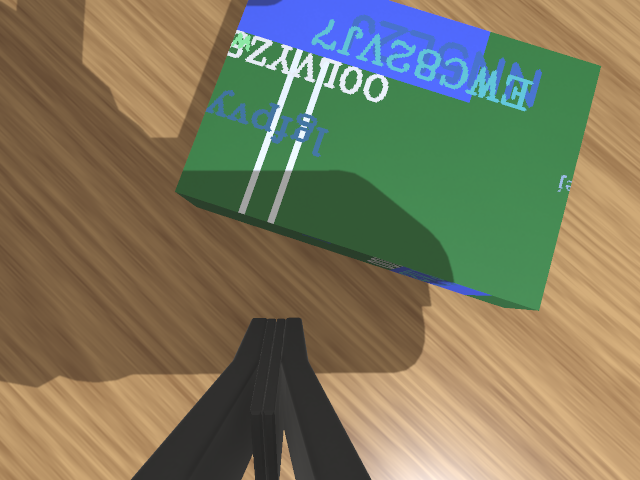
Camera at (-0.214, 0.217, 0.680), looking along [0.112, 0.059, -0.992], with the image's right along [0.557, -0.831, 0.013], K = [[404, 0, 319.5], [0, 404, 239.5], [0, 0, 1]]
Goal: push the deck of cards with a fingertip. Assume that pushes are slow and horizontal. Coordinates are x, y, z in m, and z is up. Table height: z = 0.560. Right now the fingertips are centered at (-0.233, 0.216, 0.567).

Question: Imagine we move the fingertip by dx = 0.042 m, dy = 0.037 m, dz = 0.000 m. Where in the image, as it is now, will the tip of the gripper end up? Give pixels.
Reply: (254, 156)

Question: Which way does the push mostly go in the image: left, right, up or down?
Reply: up

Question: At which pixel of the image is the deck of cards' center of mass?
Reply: (387, 140)

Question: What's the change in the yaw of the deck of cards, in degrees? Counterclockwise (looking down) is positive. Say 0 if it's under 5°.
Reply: -27

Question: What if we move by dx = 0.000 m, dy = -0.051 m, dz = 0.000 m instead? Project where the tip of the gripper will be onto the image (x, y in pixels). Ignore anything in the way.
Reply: (436, 461)

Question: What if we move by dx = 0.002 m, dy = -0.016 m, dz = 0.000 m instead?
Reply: (332, 381)
